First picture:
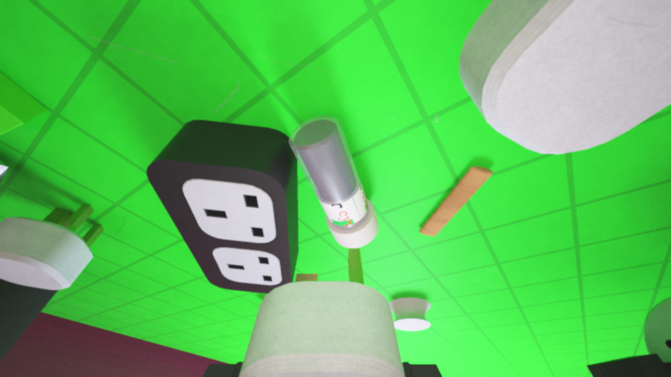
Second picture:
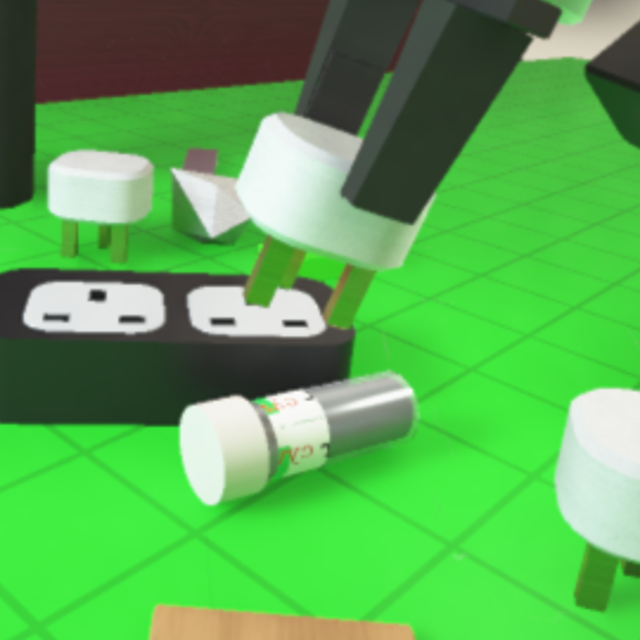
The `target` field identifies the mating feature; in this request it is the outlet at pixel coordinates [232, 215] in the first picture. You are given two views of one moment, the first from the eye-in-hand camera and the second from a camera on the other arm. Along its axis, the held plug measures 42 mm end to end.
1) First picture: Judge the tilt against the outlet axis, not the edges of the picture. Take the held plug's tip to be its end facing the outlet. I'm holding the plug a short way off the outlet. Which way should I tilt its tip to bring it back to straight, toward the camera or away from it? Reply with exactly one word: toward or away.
toward
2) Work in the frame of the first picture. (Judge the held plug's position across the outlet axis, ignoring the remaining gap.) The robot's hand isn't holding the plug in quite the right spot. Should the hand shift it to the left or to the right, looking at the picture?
It should shift it to the left.
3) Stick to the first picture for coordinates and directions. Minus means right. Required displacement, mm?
42.6 mm
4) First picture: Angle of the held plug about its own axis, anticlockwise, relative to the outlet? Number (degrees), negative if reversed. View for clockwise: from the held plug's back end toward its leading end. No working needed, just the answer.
6
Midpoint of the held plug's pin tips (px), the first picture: (327, 276)
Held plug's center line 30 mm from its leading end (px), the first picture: (324, 361)
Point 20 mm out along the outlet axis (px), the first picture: (215, 256)
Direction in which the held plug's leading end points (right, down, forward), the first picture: [0.00, -0.48, 0.88]
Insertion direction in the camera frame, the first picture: [0.06, -0.71, 0.70]
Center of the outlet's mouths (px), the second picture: (255, 309)
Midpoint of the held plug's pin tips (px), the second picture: (285, 296)
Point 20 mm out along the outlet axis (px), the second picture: (260, 249)
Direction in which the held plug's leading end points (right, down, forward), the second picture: [-0.37, 0.88, 0.30]
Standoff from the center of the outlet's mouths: 23.5 mm
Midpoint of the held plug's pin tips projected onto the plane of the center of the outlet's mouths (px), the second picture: (277, 377)
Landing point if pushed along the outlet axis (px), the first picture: (332, 225)
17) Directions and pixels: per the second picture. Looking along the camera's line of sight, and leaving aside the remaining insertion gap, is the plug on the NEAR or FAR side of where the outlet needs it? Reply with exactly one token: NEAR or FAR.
NEAR
